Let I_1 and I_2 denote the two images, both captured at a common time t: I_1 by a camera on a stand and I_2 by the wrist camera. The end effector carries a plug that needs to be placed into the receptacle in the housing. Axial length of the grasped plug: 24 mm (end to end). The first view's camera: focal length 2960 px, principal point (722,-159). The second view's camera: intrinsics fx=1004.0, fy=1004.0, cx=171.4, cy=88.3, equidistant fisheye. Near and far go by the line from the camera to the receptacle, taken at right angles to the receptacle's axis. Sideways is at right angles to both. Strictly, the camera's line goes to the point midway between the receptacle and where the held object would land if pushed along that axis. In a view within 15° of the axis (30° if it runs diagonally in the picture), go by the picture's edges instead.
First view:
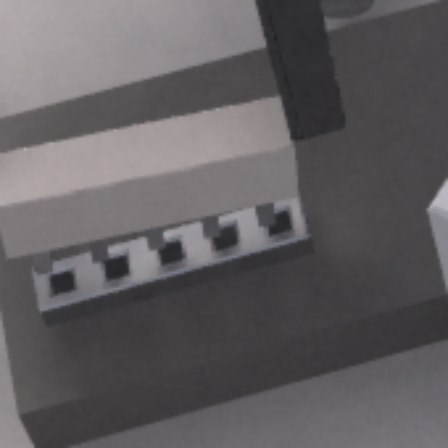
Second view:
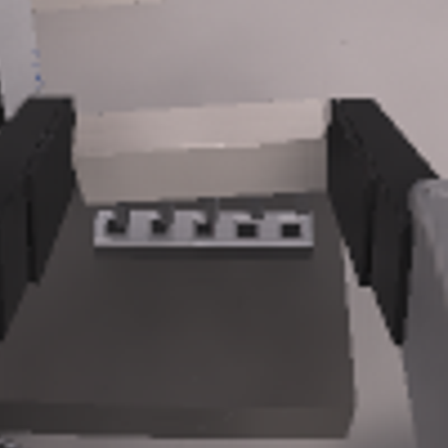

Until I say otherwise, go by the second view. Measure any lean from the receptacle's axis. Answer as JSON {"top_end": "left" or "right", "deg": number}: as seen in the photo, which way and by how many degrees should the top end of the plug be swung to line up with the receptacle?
{"top_end": "right", "deg": 6}

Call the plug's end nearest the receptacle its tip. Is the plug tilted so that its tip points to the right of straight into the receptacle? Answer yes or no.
yes

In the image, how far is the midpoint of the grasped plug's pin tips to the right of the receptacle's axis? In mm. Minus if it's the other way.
+1
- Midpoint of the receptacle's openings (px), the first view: (170,250)
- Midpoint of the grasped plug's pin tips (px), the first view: (155,242)
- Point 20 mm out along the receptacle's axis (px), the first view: (142,180)
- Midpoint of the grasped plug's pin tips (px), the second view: (211,216)
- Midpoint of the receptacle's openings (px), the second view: (203,226)
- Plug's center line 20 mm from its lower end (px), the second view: (200,143)
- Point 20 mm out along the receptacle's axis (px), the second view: (204,155)
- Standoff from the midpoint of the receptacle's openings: 3 mm
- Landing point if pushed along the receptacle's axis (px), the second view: (211,226)
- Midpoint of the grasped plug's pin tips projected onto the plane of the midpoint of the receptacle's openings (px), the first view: (160,253)
